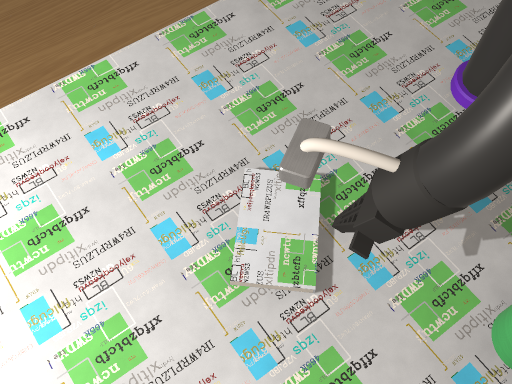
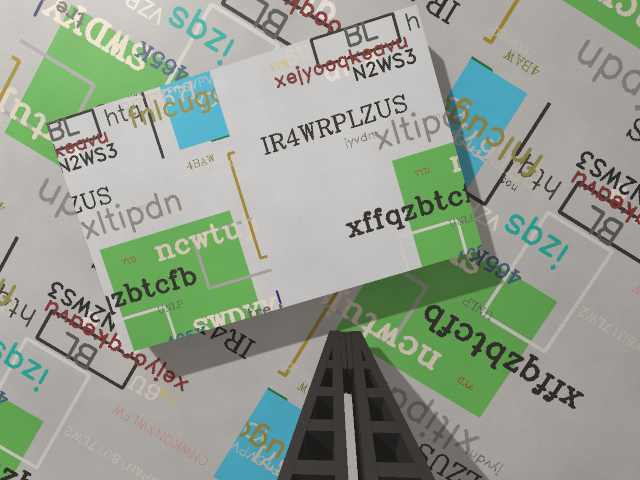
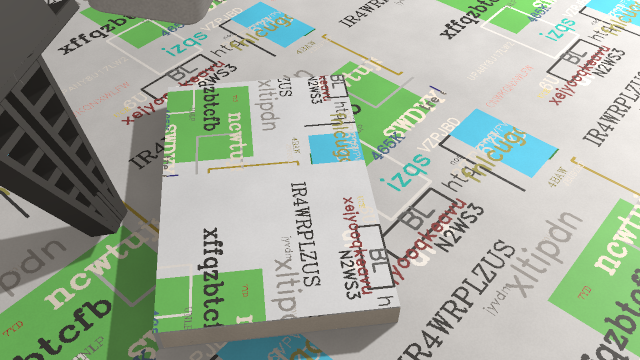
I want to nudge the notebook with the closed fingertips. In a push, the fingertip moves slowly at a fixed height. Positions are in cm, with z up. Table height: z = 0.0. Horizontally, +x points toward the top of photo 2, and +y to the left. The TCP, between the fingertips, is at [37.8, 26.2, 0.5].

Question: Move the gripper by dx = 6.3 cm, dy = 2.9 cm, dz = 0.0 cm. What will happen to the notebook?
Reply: It slides along with almost no turn.
